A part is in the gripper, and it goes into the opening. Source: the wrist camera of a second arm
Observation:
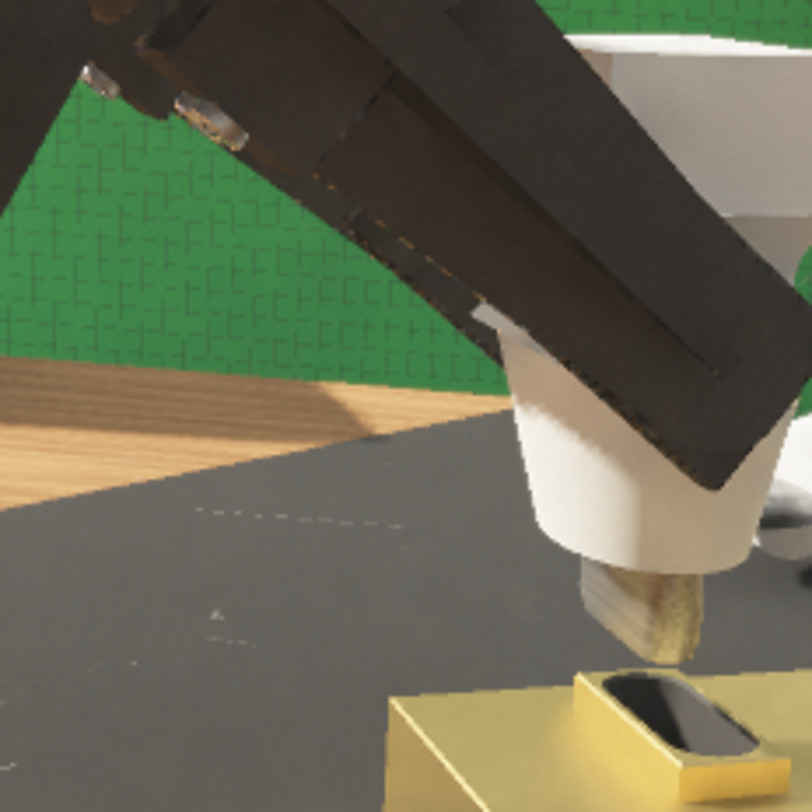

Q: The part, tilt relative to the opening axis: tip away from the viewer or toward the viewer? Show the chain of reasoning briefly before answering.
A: If it were straight, the part would be seen about 73° from end-on
It's seen about 71° from end-on
Its tail end leans 73 - 71 = 2° toward the viewer, so its tip points away from the viewer
=> Away
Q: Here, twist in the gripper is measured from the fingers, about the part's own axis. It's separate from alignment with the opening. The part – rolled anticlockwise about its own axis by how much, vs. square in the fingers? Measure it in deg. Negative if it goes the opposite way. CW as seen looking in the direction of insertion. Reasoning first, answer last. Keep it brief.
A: Across its tip, its midline runs from (612, 633) to (661, 628)
Square in the fingers, that would run from (612, 633) to (661, 628)
So it's rolled about 0°
=> 0
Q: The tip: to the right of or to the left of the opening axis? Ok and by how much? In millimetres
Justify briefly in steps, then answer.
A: Tip at (637, 630), opening at (677, 712)
Gap along the axis ≈ 10.9 mm
Pushed straight in, it lands at (631, 714)
Its miss has a component of 46.1 px to the left
Scale that way ≈ 7.97 px/mm
Offset = 46.1 / 7.97 = 5.8 mm
=> 5.8 mm left
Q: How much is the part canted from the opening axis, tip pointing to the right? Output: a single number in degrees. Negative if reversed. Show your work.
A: Tip at (637, 630)
50 mm back along its center line: (652, 231)
If it were straight, that would be at (664, 230)
The difference has a component of 12.4 px to the left
At about 8.36 px/mm, that's 12.4 / 8.36 = 1.5 mm
Its tail end leans asin(1.5 / 50) = 2° that way, so its tip points to the right
=> 2
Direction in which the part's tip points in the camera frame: [-0.03, 0.98, 0.20]
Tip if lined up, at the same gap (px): (683, 628)
